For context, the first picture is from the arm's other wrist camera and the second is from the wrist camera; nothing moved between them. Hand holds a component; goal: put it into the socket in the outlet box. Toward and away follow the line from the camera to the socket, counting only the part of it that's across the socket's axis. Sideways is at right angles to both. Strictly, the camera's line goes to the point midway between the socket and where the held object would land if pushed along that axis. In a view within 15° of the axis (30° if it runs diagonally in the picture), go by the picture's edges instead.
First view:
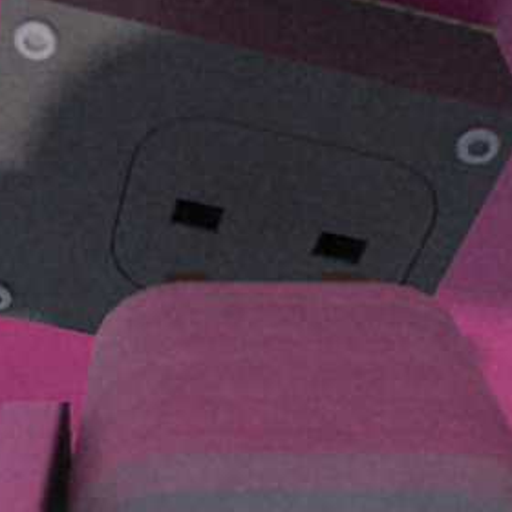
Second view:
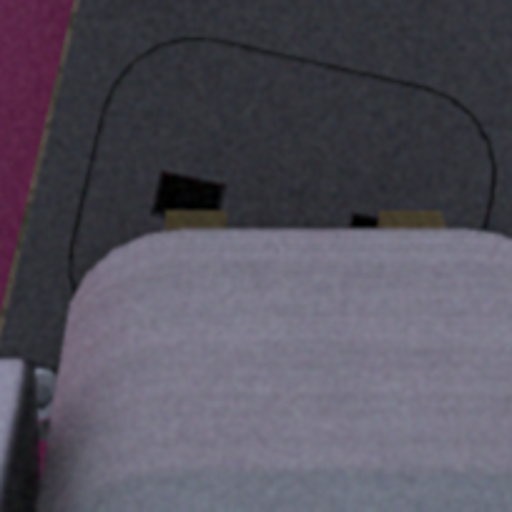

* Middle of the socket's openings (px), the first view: (269, 232)
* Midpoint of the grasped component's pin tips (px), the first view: (264, 283)
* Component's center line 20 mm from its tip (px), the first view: (278, 369)
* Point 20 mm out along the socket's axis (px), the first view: (270, 337)
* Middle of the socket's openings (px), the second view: (284, 221)
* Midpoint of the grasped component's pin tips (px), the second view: (302, 225)
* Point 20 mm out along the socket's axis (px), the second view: (314, 281)
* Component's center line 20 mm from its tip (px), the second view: (320, 346)
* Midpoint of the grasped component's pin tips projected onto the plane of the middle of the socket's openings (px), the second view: (290, 202)
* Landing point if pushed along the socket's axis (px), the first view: (264, 242)
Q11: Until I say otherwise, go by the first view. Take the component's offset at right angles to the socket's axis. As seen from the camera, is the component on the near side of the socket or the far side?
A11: far
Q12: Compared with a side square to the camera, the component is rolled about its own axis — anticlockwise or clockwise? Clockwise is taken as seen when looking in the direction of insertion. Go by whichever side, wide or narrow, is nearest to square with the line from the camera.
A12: Clockwise
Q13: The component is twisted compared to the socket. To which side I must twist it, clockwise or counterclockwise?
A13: Clockwise
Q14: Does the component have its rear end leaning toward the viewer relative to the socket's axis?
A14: Yes
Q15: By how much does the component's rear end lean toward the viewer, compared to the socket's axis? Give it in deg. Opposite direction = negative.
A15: 15
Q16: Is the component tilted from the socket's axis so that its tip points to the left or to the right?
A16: Left
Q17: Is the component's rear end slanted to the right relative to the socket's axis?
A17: Yes
